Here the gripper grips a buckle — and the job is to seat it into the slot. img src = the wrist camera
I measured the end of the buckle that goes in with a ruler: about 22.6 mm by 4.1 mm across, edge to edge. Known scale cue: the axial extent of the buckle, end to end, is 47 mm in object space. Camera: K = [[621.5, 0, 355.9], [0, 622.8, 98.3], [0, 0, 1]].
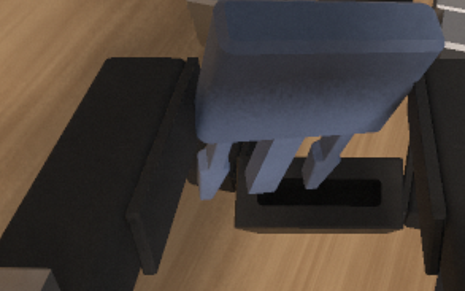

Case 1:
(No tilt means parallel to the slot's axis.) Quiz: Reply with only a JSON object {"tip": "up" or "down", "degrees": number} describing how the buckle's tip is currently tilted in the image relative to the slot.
{"tip": "down", "degrees": 16.4}

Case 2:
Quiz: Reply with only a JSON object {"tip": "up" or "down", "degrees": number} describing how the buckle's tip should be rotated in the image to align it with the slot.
{"tip": "up", "degrees": 16.4}

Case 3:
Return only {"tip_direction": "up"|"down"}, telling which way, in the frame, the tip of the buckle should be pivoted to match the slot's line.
{"tip_direction": "up"}

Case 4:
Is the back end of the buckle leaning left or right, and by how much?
Right, 16.0°

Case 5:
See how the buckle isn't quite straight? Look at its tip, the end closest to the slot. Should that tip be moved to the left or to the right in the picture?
Right

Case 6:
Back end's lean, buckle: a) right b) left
a

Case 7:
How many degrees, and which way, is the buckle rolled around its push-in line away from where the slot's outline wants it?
10.4° counterclockwise.

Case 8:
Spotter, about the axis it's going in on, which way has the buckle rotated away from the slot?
Counterclockwise

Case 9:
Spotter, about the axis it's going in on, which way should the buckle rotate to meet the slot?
Clockwise

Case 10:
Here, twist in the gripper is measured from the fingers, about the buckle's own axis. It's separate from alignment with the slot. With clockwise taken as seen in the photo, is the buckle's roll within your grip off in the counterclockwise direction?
Yes

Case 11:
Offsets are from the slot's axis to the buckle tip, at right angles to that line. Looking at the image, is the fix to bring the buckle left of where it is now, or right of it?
The fix is to bring it right.

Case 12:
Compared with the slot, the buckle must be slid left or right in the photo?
Right

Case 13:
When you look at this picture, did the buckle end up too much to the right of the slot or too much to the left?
left
